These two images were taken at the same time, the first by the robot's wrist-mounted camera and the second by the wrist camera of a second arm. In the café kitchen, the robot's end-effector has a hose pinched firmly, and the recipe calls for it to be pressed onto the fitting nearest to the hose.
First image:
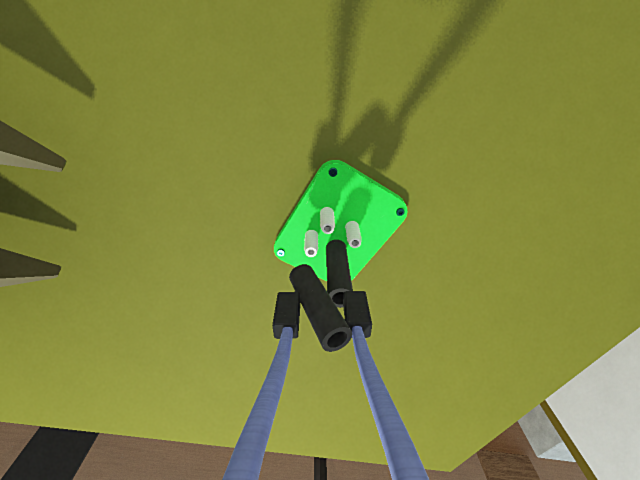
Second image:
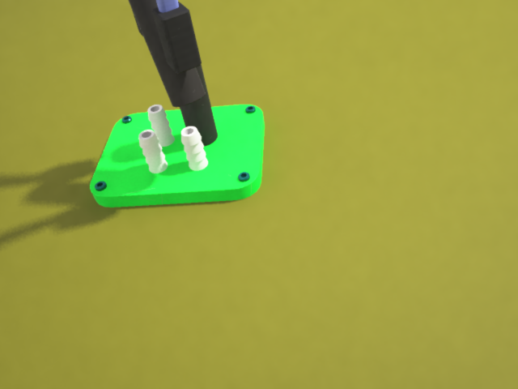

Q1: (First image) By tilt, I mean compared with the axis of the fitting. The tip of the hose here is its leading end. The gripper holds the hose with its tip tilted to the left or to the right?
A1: The tip is tilted to the left.
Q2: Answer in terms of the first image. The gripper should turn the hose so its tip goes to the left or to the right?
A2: So the tip goes to the right.
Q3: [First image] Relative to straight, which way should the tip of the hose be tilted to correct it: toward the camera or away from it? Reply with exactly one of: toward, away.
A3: toward
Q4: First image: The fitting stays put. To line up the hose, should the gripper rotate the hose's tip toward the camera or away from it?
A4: Rotate the tip 3° toward the camera.
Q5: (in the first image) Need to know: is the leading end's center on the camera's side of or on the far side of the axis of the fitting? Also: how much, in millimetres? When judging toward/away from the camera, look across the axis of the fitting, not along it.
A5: far side, 2 mm
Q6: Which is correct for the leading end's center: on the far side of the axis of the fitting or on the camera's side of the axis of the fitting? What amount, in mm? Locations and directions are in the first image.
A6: far side, 2 mm
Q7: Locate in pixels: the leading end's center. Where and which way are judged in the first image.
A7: (301, 274)
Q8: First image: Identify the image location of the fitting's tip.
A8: (310, 252)
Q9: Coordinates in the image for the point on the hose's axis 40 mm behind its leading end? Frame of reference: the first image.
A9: (336, 338)
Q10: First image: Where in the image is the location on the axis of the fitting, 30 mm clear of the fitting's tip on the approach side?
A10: (309, 293)
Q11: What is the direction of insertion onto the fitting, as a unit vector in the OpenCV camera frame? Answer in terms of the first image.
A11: [-0.01, -0.54, 0.84]
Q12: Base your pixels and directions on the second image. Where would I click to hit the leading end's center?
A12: (189, 100)
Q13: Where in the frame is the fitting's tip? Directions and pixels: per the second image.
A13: (189, 131)
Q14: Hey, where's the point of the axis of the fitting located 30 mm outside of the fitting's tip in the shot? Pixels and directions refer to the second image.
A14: (167, 57)
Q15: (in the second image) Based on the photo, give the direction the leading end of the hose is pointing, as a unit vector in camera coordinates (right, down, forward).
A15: [0.31, 0.85, 0.42]
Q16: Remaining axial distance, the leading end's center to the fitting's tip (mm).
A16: 15 mm
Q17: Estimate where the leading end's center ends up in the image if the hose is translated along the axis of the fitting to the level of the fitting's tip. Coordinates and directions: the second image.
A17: (198, 134)
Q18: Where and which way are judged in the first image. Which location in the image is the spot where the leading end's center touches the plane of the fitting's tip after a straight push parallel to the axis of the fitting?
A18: (302, 255)
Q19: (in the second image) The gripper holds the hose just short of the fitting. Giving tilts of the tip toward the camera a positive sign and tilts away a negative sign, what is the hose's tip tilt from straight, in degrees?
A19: +20°
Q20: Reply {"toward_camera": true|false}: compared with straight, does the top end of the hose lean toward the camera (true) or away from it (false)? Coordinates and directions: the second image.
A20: {"toward_camera": false}
